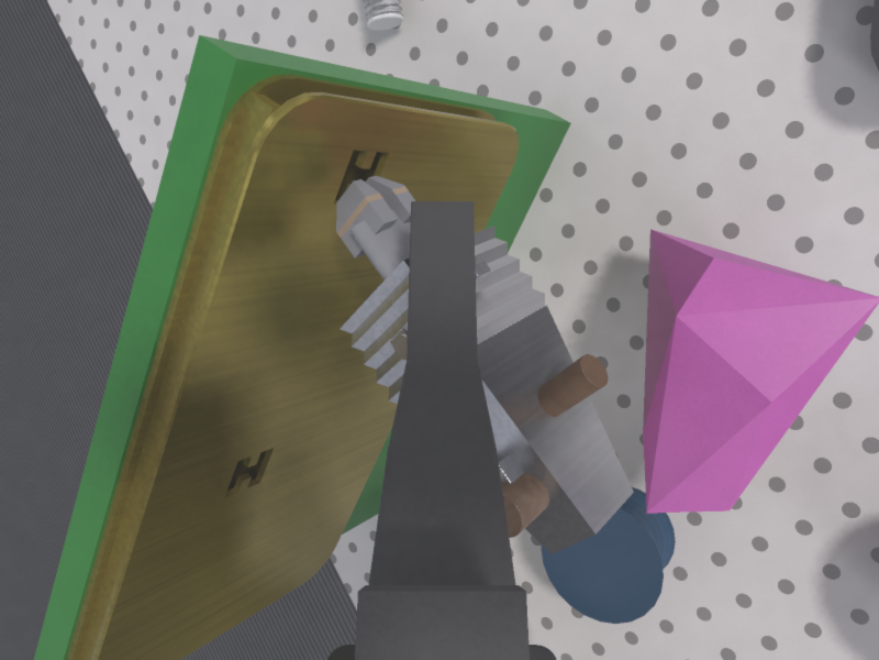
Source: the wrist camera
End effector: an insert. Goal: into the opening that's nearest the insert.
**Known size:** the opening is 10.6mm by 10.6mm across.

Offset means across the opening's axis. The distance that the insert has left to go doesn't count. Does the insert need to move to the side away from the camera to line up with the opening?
Yes
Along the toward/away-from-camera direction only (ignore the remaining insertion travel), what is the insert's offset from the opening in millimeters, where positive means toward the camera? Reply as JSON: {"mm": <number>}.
{"mm": 7.0}
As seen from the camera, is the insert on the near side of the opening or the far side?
near
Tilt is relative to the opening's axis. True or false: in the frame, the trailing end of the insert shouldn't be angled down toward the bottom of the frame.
True
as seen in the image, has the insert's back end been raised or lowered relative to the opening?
it's been lowered.
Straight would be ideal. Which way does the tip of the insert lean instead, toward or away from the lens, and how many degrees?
Toward the lens, 13°
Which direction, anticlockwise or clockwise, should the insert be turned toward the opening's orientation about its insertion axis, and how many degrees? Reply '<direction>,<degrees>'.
clockwise,11
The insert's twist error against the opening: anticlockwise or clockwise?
The twist error is anticlockwise.
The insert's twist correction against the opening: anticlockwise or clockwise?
The twist correction is clockwise.
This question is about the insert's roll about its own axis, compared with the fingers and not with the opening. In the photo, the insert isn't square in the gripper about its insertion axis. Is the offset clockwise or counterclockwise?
Clockwise
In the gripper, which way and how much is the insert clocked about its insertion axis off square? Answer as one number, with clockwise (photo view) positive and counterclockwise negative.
32°
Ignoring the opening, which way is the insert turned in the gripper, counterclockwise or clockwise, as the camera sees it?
It's turned clockwise in the gripper.
